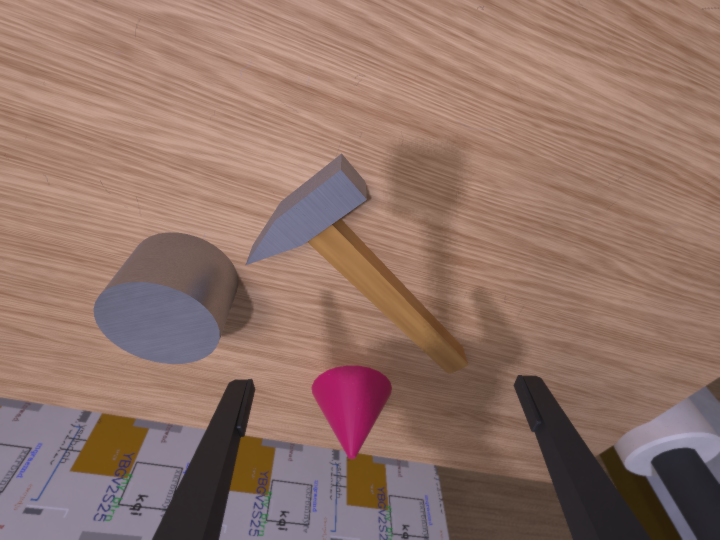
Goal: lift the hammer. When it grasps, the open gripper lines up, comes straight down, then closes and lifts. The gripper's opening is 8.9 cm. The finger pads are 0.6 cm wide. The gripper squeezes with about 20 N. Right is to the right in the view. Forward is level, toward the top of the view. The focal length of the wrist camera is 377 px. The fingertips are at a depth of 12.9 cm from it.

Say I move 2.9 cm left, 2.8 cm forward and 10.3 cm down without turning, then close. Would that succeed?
No
